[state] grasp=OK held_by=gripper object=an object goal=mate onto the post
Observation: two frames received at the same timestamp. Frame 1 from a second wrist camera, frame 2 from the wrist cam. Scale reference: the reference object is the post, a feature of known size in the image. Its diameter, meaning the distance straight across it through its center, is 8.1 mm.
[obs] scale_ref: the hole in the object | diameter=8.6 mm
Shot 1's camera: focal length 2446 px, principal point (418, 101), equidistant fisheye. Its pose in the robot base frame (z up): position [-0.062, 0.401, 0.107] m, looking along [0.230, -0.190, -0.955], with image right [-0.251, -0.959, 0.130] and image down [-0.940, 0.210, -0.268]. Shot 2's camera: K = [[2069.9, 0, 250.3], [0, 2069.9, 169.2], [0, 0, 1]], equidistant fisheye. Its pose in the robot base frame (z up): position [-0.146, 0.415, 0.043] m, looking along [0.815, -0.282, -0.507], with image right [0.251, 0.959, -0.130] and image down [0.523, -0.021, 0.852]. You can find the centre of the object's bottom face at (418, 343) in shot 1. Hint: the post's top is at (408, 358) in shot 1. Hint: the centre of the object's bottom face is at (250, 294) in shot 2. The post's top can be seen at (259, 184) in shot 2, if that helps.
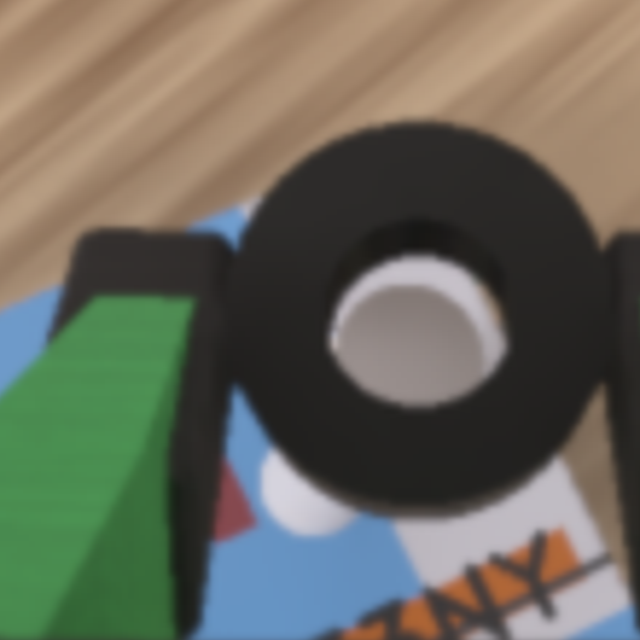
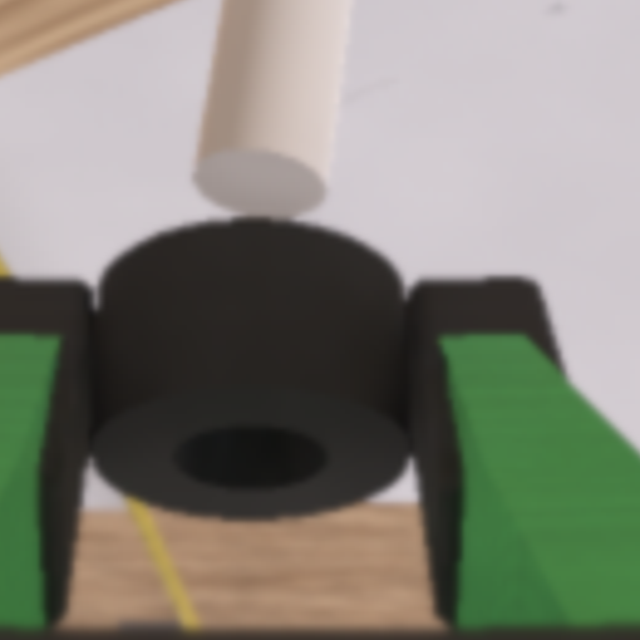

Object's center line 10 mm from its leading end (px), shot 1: (418, 312)
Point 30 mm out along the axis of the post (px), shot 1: (502, 236)
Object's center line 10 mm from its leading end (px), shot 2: (250, 452)
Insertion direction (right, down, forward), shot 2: [0.13, -0.85, 0.51]
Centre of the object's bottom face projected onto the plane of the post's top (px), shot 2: (267, 181)
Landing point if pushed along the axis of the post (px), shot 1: (399, 368)
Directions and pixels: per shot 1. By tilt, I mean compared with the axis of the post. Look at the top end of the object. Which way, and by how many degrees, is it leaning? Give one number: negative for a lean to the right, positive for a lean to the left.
+7°
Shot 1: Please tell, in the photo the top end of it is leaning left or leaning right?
left
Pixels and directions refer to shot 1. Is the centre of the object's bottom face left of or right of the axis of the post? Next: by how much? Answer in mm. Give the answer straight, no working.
0.5 mm left
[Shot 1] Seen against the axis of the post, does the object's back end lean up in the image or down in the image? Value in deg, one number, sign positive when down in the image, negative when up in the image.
2
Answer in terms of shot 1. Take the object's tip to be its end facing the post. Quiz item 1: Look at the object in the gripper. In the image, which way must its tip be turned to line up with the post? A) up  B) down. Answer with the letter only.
B
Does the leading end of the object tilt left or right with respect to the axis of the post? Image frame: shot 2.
Left
